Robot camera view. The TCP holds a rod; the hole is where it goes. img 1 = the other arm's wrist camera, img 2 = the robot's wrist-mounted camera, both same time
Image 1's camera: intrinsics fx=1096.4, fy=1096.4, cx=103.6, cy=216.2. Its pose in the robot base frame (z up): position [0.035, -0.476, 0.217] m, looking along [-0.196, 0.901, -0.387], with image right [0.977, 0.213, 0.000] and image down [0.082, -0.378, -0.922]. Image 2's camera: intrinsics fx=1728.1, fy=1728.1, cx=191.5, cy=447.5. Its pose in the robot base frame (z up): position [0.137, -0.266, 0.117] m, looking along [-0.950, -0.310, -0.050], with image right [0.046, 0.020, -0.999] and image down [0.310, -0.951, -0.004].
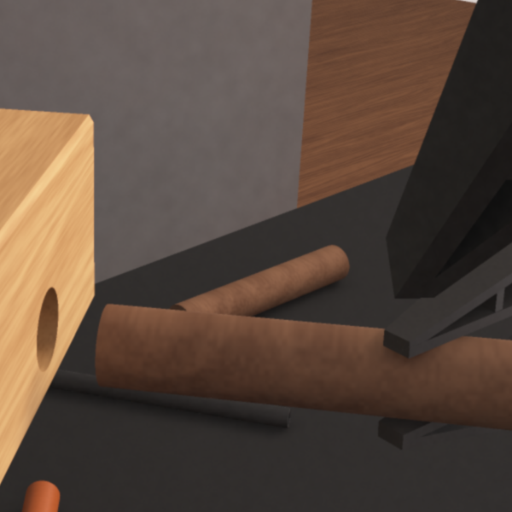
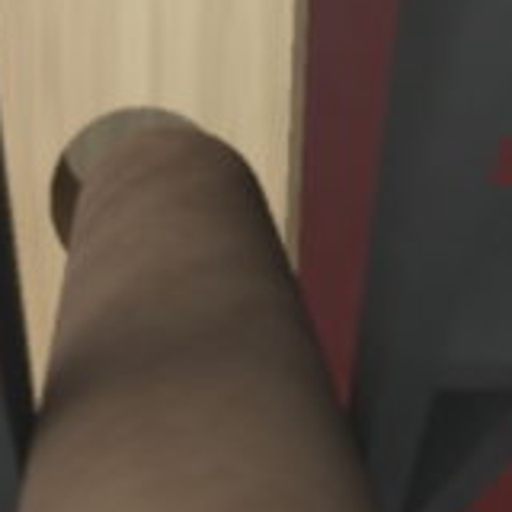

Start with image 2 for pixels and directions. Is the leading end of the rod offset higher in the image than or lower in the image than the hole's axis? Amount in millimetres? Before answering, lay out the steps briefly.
Leading end at (172, 223), hole at (142, 200)
Gap along the axis ≈ 11.4 mm
Pushed straight in, it lands at (167, 199)
Its miss has a component of 1.3 px toward the top of the picture
Scale that way ≈ 11.15 px/mm
Offset = 1.3 / 11.15 = 0.1 mm
=> Higher, 0.1 mm
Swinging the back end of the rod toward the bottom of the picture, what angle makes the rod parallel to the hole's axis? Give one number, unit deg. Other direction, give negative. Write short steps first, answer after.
Leading end at (172, 223)
50 mm back along its center line: (187, 402)
If it were straight, that would be at (203, 391)
The difference has a component of 11.3 px toward the bottom of the picture
At about 17.28 px/mm, that's 11.3 / 17.28 = 0.7 mm
Its back end leans asin(0.7 / 50) = 1° that way, so its leading end points toward the top of the picture
=> -1
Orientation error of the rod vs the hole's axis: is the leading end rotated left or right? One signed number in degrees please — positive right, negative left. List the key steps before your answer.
Leading end at (172, 223)
50 mm back along its center line: (187, 402)
If it were straight, that would be at (203, 391)
The difference has a component of 16.3 px left
At about 17.99 px/mm, that's 16.3 / 17.99 = 0.9 mm
Its back end leans asin(0.9 / 50) = 1° that way, so its leading end points right
=> 1
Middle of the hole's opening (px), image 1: (47, 329)
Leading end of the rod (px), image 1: (104, 345)
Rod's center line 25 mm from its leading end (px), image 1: (232, 357)
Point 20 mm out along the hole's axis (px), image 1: (148, 340)
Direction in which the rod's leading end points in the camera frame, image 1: [-0.97, -0.07, 0.22]
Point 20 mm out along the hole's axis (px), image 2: (147, 245)
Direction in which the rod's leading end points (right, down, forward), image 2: [-0.03, -0.32, 0.95]
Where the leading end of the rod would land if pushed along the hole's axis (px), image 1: (48, 339)
